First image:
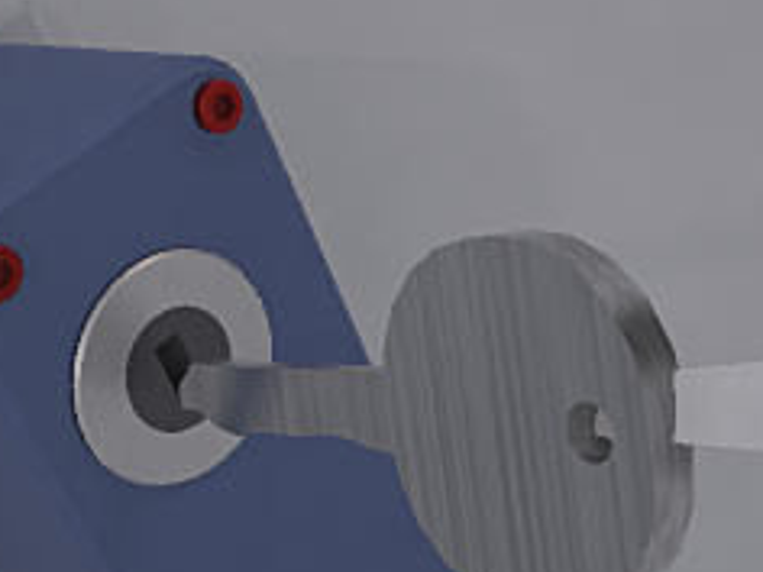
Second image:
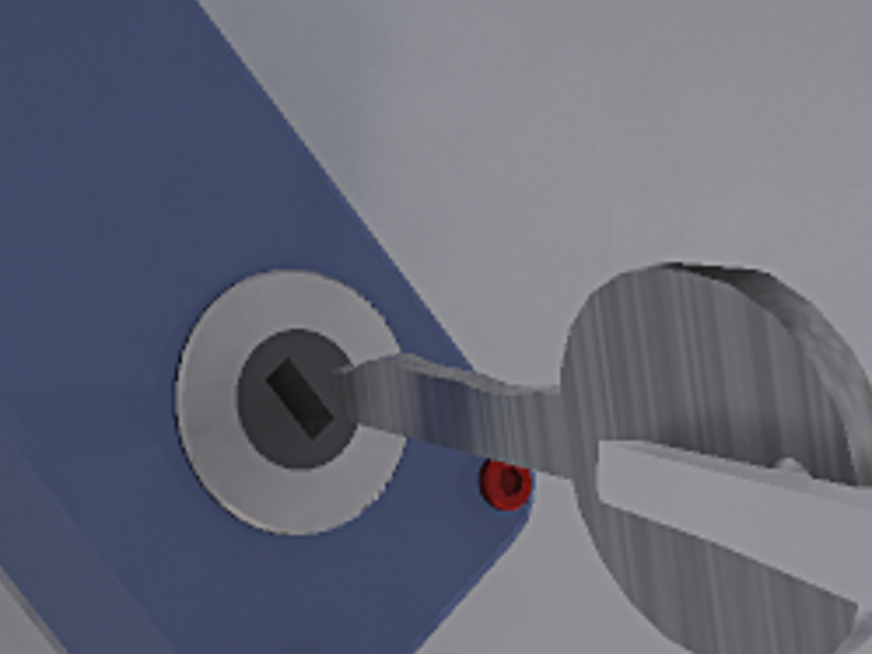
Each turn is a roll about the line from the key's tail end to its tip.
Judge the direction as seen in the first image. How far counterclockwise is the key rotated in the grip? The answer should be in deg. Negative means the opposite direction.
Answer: 14.3
